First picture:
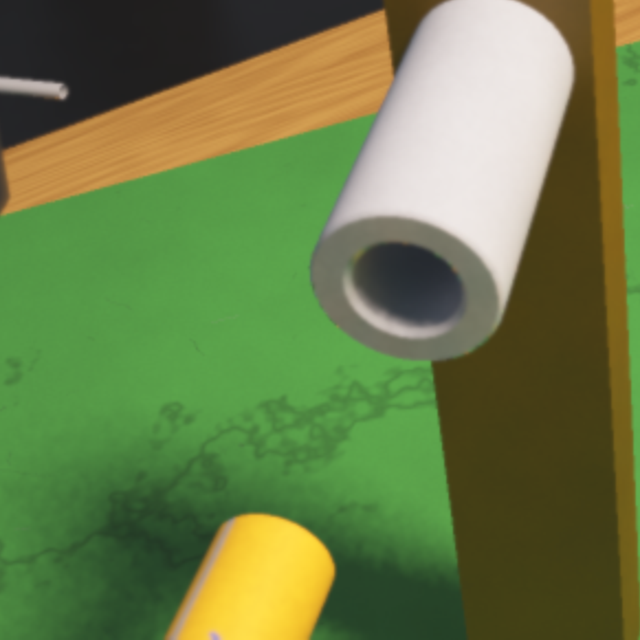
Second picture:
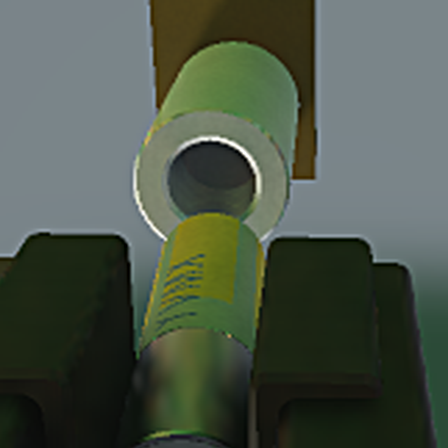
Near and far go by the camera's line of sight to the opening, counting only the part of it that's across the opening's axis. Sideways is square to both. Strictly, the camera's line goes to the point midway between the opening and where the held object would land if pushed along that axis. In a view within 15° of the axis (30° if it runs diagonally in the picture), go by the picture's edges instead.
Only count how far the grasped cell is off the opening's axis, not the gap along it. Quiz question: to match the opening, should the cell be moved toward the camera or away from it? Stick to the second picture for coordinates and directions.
Away from it
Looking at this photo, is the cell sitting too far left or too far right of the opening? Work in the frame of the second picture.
It's sitting too far right.
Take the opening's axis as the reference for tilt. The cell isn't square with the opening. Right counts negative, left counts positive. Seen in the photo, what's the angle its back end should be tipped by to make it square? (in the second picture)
2°
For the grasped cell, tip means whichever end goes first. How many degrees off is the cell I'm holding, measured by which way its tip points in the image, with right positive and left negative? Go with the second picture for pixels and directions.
-2°
